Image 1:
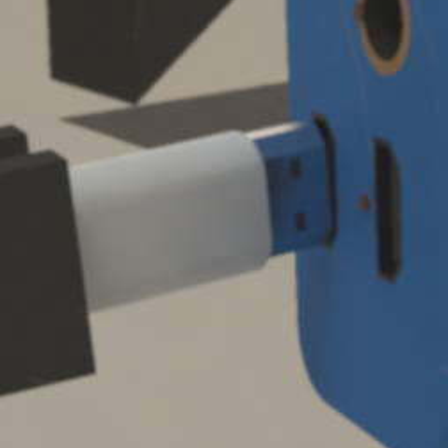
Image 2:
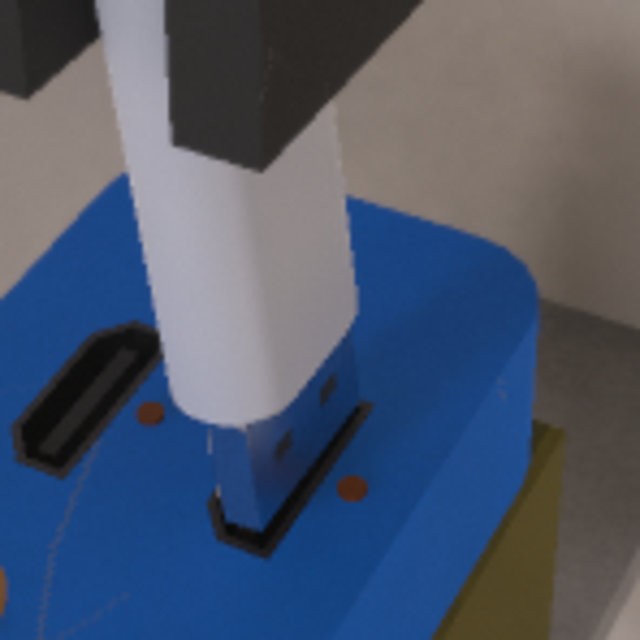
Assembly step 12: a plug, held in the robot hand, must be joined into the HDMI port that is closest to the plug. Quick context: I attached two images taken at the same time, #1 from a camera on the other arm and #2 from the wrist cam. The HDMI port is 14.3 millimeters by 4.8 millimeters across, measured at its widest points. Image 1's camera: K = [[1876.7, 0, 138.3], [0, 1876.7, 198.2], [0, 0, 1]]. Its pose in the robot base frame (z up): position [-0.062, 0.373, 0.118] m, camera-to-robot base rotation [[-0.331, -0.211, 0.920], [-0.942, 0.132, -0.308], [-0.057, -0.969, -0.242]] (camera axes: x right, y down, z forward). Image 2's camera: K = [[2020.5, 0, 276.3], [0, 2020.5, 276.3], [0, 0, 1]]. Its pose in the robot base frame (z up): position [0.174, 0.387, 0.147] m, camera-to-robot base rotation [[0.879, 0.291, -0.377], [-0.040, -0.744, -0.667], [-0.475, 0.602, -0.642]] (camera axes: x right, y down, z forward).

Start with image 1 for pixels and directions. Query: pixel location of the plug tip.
x=320, y=183

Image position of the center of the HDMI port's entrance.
x=325, y=182

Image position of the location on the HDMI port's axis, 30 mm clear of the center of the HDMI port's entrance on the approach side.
x=72, y=218

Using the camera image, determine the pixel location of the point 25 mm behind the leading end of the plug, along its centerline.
x=122, y=231

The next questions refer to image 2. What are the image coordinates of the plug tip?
x=283, y=458

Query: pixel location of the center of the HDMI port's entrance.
x=283, y=465

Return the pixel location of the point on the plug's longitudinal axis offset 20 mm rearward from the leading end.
x=245, y=212

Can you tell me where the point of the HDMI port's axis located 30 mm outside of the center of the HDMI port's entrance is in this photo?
x=264, y=108

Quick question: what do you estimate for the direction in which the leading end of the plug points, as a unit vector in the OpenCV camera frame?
[0.12, 0.81, 0.58]

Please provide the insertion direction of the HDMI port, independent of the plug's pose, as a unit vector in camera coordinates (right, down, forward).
[0.04, 0.74, 0.67]

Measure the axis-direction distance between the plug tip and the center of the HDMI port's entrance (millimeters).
1 mm

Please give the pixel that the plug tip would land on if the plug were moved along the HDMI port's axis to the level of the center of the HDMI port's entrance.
x=284, y=464

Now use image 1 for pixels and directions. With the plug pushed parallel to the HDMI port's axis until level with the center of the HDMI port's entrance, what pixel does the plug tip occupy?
x=325, y=182

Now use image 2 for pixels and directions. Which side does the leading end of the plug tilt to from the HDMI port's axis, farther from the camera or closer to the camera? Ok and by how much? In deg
closer, 6°

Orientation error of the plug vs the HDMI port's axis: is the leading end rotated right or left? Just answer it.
right
